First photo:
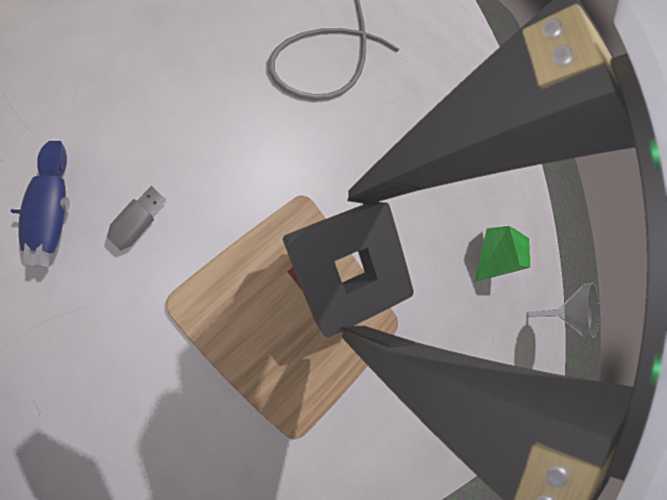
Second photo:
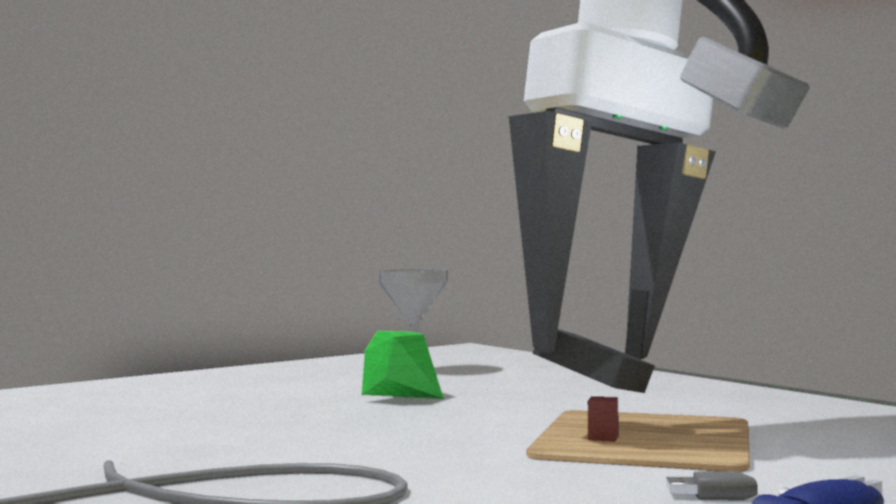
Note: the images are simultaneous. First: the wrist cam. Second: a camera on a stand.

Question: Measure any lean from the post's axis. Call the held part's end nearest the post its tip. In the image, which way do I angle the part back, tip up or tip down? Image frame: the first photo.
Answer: Tip down

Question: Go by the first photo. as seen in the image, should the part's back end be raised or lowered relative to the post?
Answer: it should be raised.

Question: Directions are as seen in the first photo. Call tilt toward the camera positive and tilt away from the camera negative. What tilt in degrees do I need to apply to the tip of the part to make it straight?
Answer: +15°

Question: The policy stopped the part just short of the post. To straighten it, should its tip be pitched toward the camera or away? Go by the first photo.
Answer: Its tip should be pitched toward the camera.

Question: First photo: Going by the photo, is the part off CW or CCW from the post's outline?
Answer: It's off 14° CW.

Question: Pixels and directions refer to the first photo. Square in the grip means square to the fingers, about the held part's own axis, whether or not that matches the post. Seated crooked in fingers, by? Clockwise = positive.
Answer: -26°

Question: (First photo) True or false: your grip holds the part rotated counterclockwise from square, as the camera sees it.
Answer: True

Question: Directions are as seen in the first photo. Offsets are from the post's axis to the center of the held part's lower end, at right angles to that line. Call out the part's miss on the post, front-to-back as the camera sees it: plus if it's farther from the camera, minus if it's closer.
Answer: +8.9 mm

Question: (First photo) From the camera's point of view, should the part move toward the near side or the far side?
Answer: Toward the near side.
